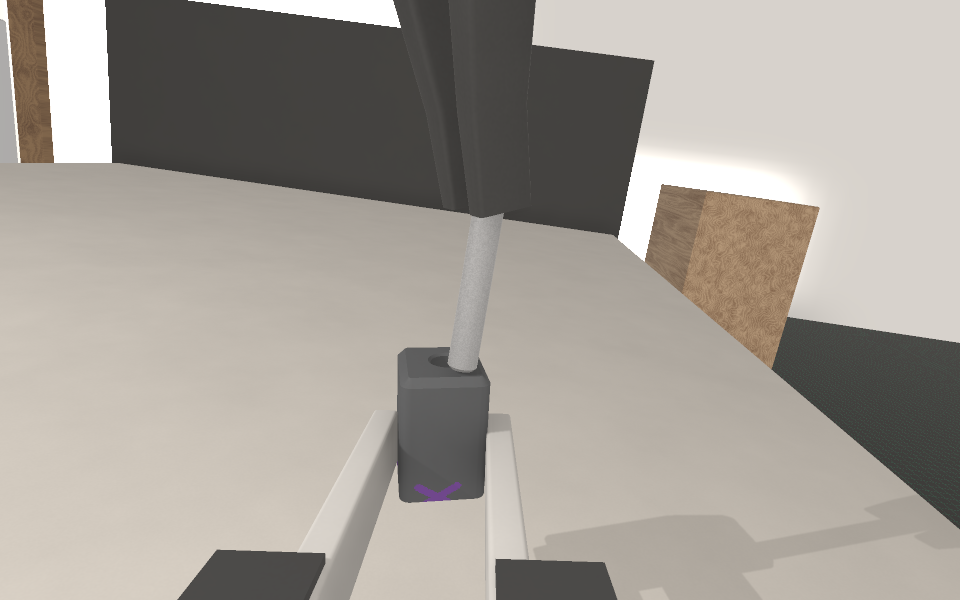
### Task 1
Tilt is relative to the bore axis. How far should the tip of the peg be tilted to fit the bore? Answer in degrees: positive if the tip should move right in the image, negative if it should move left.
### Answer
+6.8°
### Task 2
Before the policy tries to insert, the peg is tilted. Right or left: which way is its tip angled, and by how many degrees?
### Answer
Left, 6.8 degrees
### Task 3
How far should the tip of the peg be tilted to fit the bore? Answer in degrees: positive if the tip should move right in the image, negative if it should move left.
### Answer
+6.8°
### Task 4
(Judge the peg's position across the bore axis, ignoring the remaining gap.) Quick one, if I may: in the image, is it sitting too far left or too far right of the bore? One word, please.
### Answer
right
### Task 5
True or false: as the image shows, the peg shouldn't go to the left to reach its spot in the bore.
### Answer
False
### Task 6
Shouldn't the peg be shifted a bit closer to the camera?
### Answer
No
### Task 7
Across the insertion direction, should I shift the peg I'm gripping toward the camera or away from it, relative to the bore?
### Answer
I should shift it away from the camera.
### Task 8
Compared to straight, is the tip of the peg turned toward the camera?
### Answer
Yes
